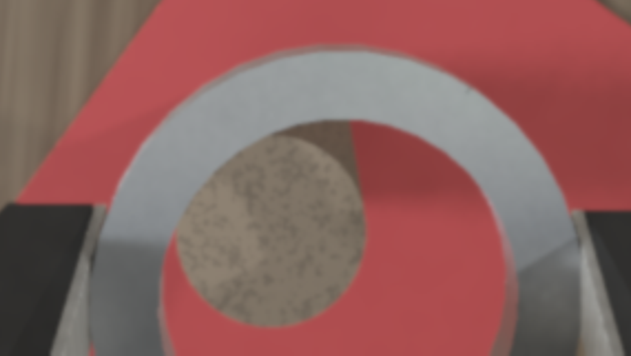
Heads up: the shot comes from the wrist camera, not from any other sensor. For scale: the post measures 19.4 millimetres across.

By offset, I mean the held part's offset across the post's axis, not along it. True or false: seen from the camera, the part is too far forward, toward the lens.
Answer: True
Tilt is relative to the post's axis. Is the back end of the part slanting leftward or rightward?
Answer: It slants rightward.
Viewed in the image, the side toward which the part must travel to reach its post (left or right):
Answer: Left
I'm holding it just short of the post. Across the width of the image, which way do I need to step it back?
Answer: To the left.
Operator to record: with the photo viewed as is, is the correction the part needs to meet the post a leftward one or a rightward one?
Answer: Leftward
